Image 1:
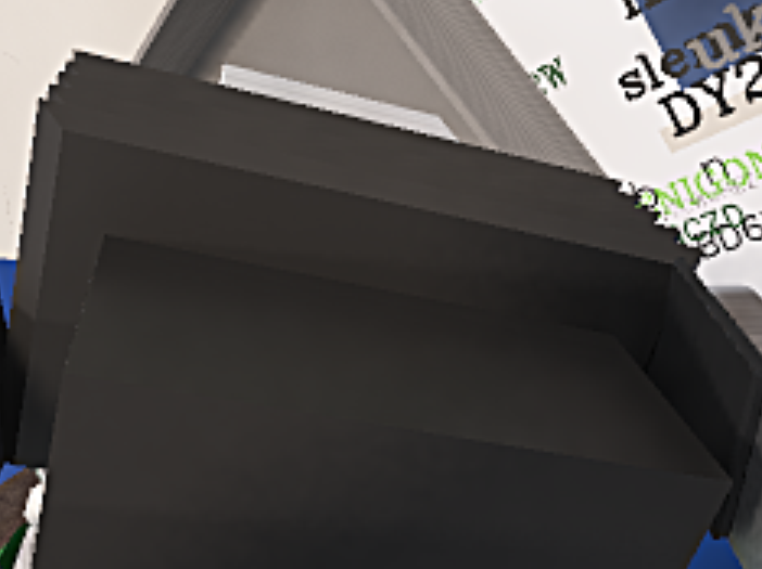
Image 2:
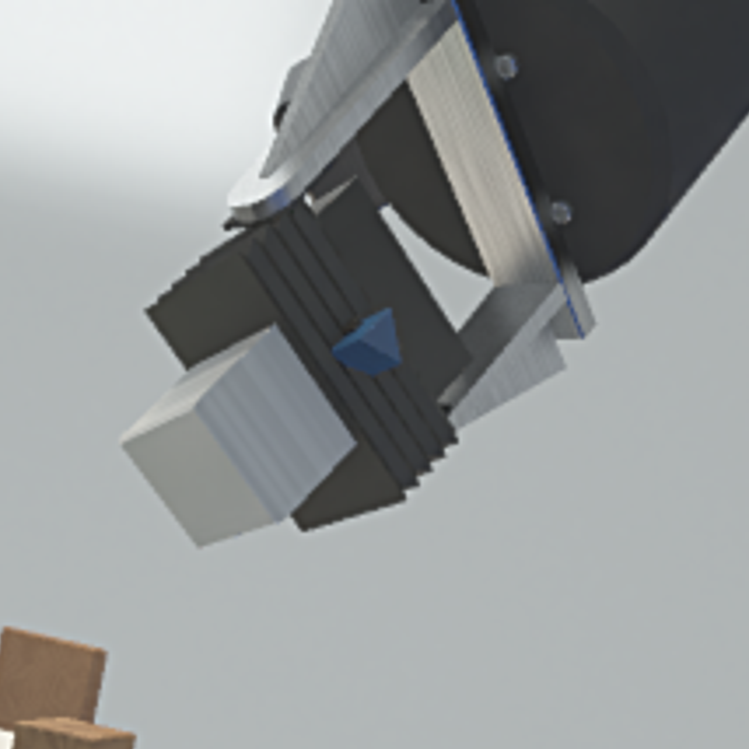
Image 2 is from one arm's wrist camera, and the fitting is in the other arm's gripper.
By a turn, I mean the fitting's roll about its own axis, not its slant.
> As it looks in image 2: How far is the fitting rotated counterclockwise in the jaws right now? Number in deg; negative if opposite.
16
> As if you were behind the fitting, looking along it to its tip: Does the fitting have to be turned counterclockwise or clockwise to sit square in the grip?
Counterclockwise
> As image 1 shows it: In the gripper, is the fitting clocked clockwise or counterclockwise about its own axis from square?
Clockwise
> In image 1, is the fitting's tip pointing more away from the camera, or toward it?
Away
